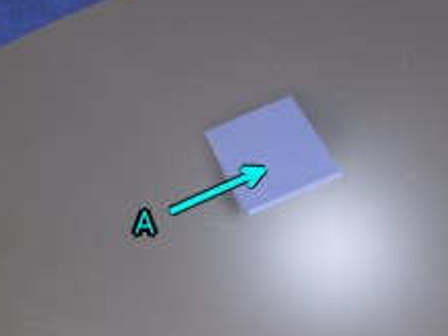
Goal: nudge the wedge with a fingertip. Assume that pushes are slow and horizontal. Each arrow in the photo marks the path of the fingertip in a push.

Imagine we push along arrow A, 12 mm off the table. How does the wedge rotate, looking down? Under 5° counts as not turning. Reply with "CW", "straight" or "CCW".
straight
